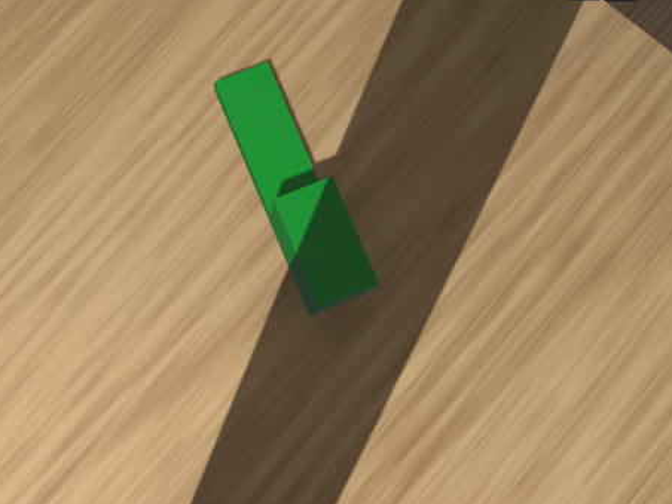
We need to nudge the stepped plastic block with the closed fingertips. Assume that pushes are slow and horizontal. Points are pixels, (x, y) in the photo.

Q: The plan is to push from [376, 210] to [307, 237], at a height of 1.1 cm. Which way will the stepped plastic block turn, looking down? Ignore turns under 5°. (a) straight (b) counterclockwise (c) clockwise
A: c
